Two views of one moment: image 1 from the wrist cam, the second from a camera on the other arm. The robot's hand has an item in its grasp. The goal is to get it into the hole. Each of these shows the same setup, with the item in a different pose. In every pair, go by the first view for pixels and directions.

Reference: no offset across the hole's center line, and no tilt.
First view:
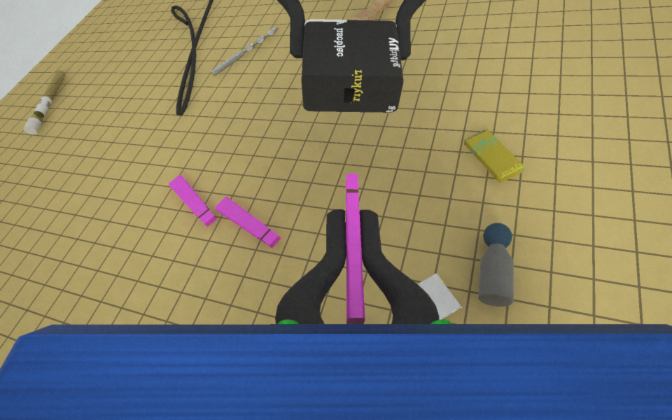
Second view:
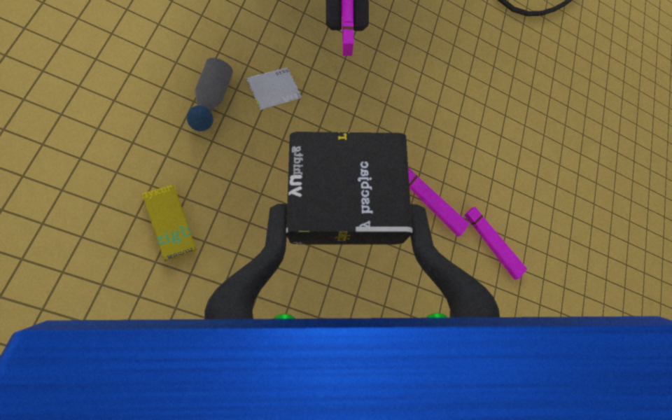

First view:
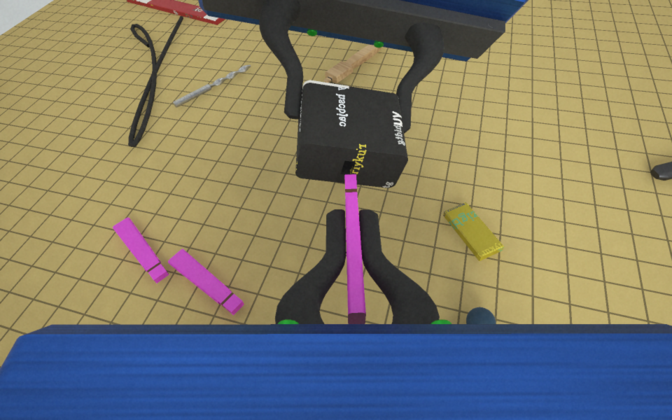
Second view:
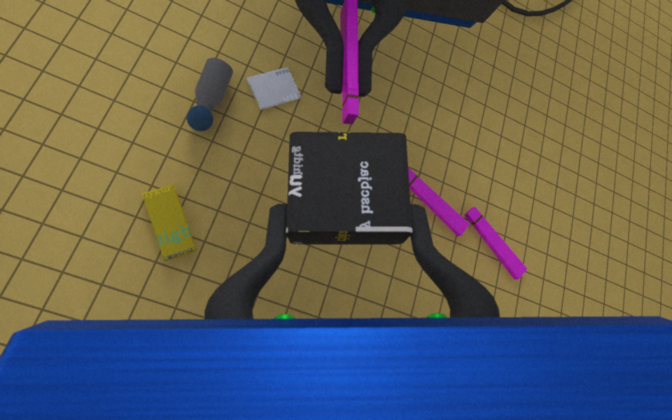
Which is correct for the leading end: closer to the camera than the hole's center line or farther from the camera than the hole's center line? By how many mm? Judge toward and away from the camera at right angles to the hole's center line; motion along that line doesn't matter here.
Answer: closer, 3.5 mm
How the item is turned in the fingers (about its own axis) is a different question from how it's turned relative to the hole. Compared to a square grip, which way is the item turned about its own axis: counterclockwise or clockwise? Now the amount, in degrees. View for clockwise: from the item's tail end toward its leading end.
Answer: counterclockwise, 3°
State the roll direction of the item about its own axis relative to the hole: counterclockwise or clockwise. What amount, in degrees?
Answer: counterclockwise, 13°

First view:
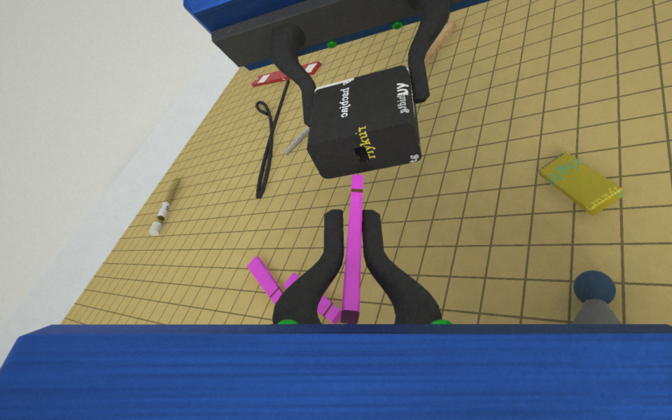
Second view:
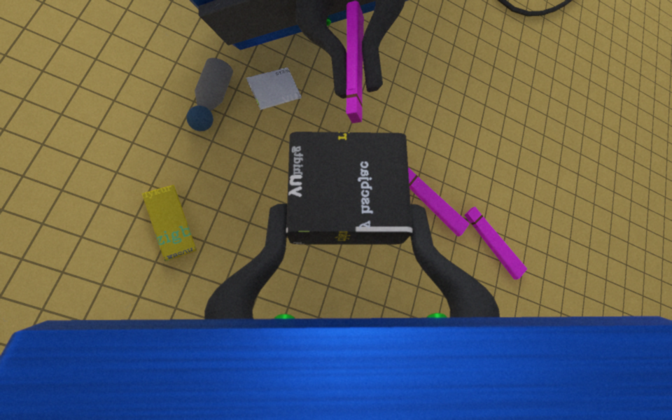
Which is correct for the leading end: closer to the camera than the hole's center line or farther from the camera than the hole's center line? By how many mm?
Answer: farther, 1.6 mm
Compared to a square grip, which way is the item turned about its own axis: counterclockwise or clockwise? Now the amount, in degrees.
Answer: 0°
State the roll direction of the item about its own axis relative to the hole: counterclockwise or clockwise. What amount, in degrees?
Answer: clockwise, 20°

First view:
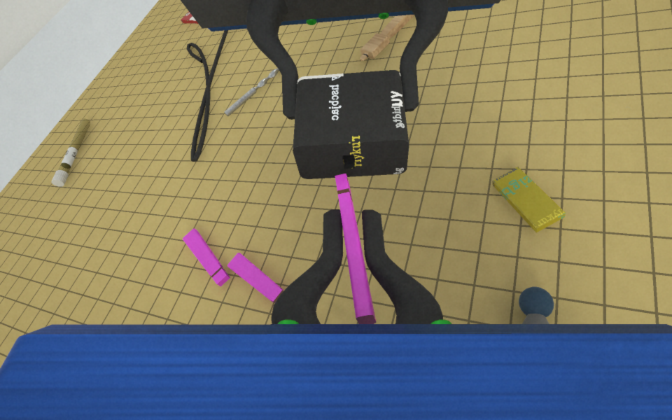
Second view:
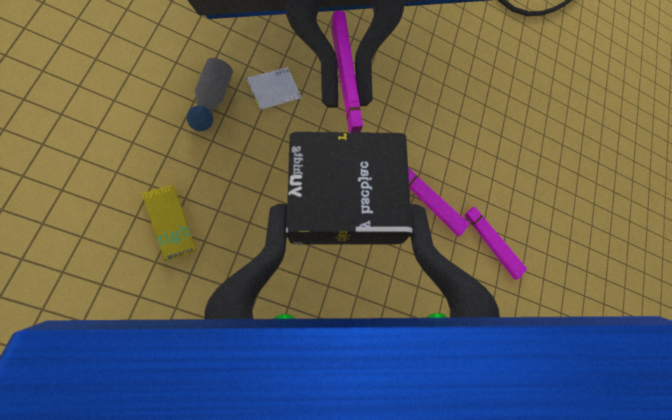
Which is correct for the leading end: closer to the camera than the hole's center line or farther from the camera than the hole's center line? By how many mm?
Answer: farther, 1.6 mm
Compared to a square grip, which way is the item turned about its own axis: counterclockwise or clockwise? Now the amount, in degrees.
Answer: counterclockwise, 12°
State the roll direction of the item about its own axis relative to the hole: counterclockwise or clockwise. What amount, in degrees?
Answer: counterclockwise, 6°

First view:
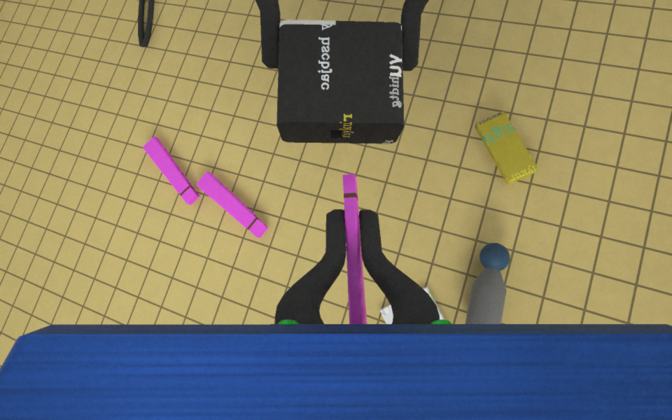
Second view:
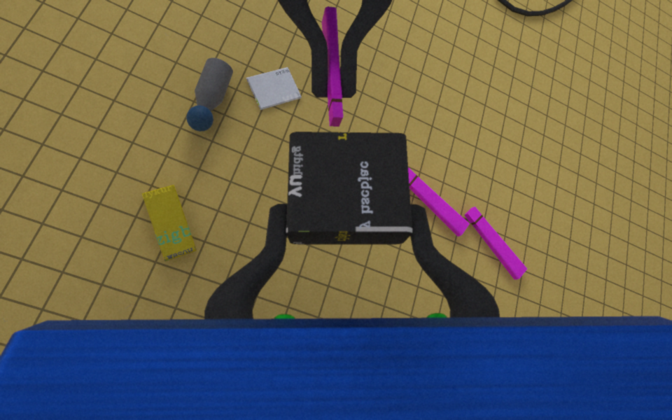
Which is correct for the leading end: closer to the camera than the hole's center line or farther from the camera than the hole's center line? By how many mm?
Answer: farther, 6.4 mm
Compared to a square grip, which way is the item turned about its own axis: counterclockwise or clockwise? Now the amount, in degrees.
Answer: counterclockwise, 10°
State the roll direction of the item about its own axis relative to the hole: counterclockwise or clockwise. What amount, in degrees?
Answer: counterclockwise, 10°

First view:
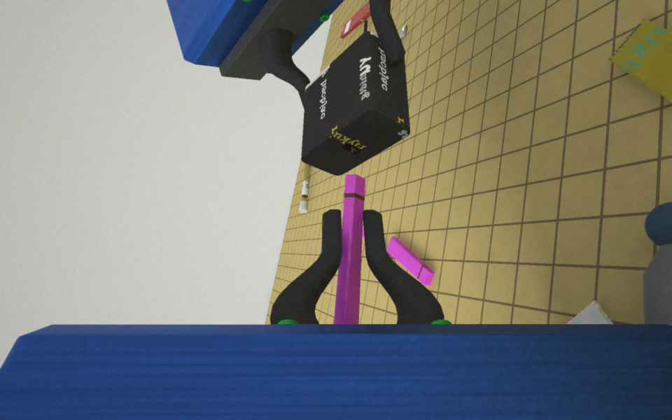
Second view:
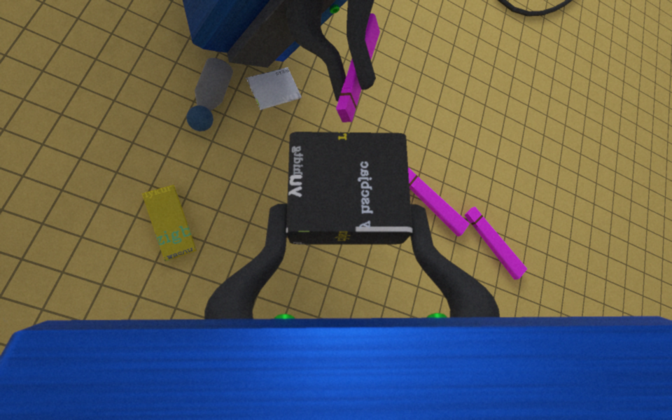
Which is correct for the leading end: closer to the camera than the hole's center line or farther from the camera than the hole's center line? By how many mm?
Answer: closer, 1.5 mm
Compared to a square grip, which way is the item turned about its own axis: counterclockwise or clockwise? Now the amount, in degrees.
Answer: counterclockwise, 31°
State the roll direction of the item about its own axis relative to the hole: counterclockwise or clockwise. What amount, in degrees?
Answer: clockwise, 22°
